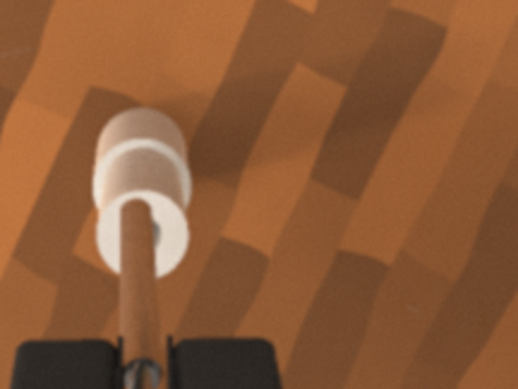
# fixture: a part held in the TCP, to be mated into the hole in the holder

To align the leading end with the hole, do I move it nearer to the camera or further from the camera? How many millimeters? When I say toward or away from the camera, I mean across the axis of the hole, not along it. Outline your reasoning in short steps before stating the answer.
Leading end at [135, 210], hole at [142, 235]
Gap along the axis ≈ 13.5 mm
Pushed straight in, it lands at [136, 172]
Its miss has a component of 63.1 px nearer to the camera
Scale that way ≈ 4.97 px/mm
Offset = 63.1 / 4.97 = 12.7 mm
So: 12.7 mm further

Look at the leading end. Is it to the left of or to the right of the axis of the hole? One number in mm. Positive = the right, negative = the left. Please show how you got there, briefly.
Leading end at [135, 210], hole at [142, 235]
Gap along the axis ≈ 13.5 mm
Pushed straight in, it lands at [136, 172]
Its miss has a component of 6.2 px to the left
Scale that way ≈ 5.05 px/mm
Offset = 6.2 / 5.05 = 1.2 mm
So: -1.2

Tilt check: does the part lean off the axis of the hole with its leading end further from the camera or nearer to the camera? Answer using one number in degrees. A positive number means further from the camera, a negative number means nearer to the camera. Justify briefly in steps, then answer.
Leading end at [135, 210]
30 mm back along its center line: [141, 370]
If it were straight, that would be at [135, 334]
The difference has a component of 38.7 px further from the camera
At about 7.29 px/mm, that's 38.7 / 7.29 = 5.3 mm
Its back end leans asin(5.3 / 30) = 10° that way, so its leading end points nearer to the camera
So: -10
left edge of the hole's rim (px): [122, 235]
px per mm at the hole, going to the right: 5.0
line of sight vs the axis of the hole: 31°
